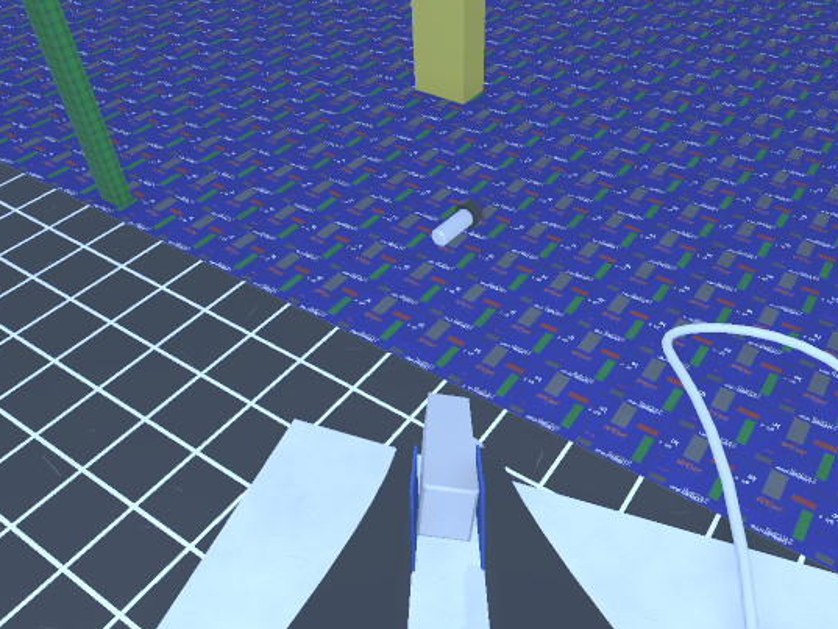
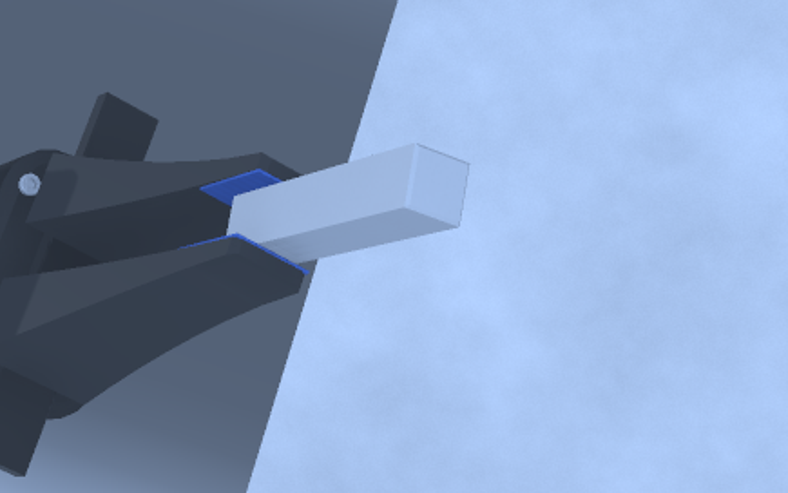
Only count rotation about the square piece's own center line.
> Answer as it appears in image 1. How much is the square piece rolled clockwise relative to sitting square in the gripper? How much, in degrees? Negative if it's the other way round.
+9
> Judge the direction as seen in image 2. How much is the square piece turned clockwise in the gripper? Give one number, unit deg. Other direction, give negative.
-9
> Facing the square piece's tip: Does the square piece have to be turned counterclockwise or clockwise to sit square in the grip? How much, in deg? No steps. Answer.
Clockwise, 9°
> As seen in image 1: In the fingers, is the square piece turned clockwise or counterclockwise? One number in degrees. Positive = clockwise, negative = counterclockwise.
+9
